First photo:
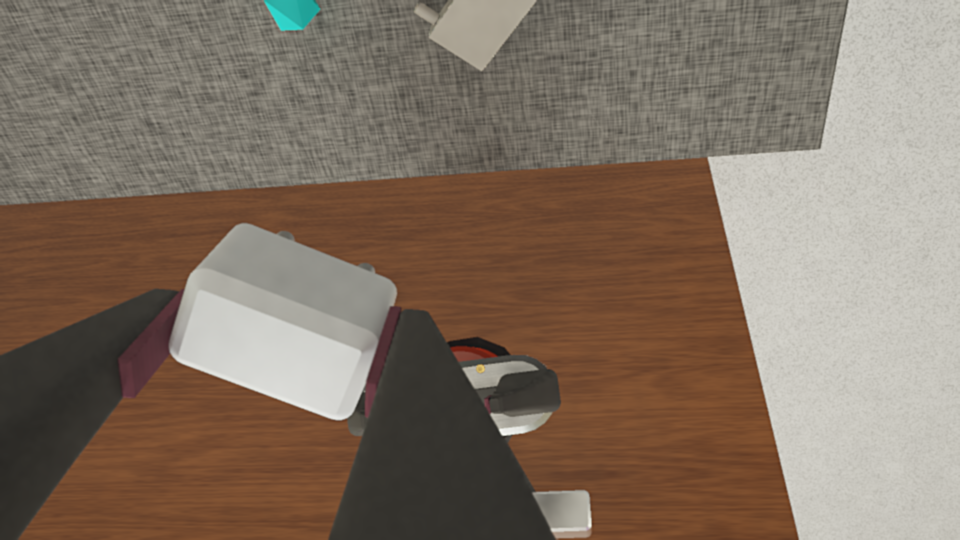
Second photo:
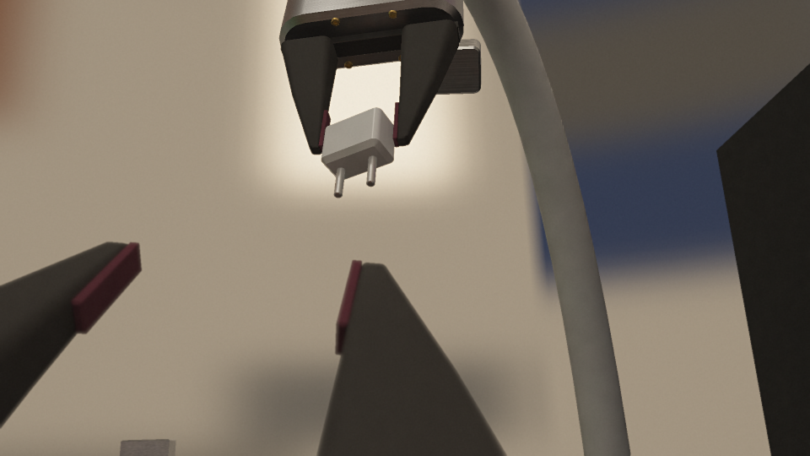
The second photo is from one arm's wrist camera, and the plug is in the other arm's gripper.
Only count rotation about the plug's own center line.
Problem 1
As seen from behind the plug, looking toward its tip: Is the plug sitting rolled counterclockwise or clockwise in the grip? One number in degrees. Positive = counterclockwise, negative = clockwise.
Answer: -19

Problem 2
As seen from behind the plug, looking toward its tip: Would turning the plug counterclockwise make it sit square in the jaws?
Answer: yes

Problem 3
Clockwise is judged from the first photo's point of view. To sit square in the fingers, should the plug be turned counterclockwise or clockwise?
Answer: counterclockwise

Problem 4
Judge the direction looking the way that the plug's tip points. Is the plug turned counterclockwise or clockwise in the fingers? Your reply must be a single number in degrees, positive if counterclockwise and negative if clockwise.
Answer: -19

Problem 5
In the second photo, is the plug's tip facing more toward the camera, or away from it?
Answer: toward
